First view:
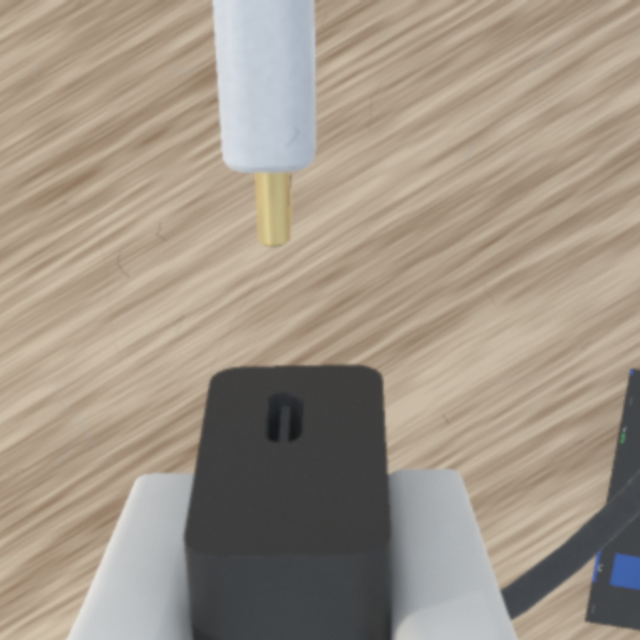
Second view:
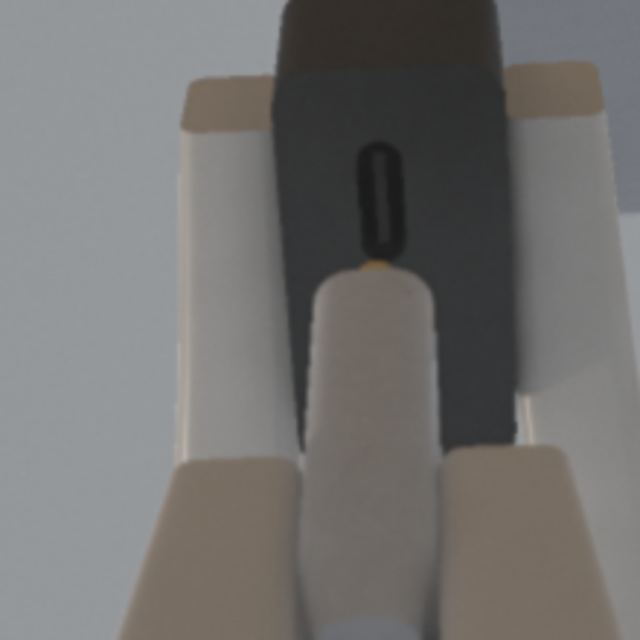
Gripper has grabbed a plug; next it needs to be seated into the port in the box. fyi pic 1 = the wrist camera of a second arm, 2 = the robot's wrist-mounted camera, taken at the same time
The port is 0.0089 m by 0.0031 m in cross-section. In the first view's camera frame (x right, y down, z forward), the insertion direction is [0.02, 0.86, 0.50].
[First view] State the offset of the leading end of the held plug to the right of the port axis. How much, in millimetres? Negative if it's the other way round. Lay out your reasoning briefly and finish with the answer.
Tip at (275, 228), port at (284, 416)
Gap along the axis ≈ 17.1 mm
Pushed straight in, it lands at (284, 416)
Its miss has a component of 0.0 px left
Scale that way ≈ 11.73 px/mm
Offset = 0.0 / 11.73 = 0.0 mm
So: 0.0
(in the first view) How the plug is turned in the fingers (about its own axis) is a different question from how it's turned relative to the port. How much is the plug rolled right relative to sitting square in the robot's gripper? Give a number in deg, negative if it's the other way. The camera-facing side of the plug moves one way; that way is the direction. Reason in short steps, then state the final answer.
Across its tip, its midline runs from (260, 228) to (291, 228)
Square in the fingers, that would run from (260, 228) to (291, 228)
So it's rolled about 0°
So: 0
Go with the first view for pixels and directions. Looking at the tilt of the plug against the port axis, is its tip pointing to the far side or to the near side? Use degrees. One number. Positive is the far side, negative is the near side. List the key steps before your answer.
Tip at (275, 228)
10 mm back along its center line: (270, 104)
If it were straight, that would be at (270, 104)
The difference has a component of 0.0 px to the far side
At about 3.93 px/mm, that's 0.0 / 3.93 = 0.0 mm
Its rear end leans asin(0.0 / 10) = 0° that way
So: 0
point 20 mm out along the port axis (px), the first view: (274, 193)
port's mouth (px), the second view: (381, 202)
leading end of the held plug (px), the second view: (379, 320)
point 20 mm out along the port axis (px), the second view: (379, 342)
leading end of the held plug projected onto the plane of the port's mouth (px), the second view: (381, 202)
